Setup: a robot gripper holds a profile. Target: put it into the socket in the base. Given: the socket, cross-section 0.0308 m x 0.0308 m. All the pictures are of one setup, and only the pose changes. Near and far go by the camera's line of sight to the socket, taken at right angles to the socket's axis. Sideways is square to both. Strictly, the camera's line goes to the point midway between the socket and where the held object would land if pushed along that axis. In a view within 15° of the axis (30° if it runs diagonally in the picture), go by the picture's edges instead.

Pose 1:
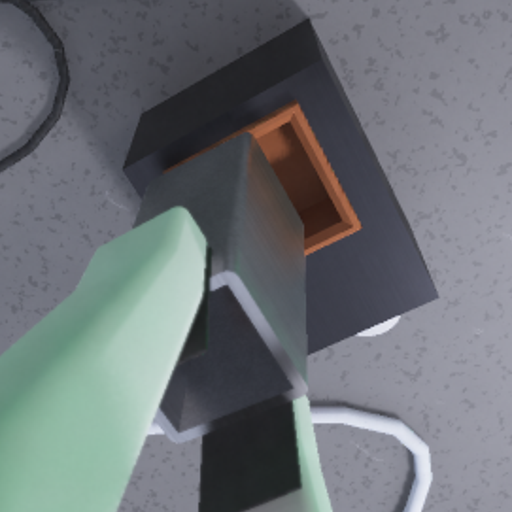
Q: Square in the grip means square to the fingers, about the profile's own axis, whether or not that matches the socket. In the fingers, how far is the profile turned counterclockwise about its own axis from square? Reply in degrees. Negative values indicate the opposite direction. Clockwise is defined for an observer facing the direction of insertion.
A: 0
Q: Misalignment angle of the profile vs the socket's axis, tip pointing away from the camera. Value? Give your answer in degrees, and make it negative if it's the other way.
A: -1
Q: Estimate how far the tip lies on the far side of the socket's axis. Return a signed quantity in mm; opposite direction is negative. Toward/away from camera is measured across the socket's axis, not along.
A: -2
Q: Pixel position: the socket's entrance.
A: x=263, y=202
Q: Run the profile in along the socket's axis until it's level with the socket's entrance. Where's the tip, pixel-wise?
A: x=226, y=196
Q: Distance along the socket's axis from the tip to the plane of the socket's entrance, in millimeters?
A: 7 mm

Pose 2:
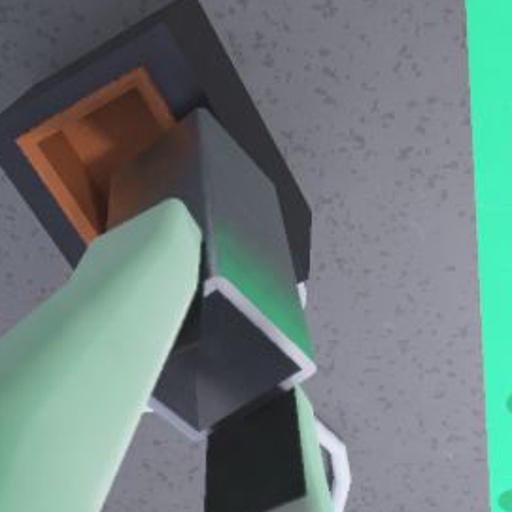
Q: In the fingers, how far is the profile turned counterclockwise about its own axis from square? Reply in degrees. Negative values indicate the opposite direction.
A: 10
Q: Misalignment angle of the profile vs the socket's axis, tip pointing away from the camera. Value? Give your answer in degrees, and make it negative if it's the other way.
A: -3
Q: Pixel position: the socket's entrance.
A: x=116, y=171
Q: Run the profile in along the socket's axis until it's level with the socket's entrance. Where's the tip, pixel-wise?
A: x=196, y=178
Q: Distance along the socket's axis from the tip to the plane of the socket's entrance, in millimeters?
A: 5 mm

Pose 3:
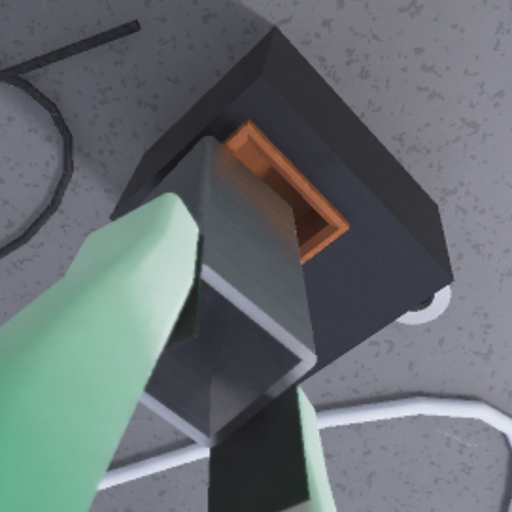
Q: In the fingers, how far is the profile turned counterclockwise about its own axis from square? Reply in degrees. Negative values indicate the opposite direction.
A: 18
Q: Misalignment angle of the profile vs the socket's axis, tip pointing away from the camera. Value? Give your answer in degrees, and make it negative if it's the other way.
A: 4
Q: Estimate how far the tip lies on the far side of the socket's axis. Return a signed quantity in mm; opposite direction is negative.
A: -3
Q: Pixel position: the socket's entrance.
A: x=245, y=222
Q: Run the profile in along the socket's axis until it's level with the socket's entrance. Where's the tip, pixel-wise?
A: x=215, y=202
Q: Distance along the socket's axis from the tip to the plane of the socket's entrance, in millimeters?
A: 7 mm
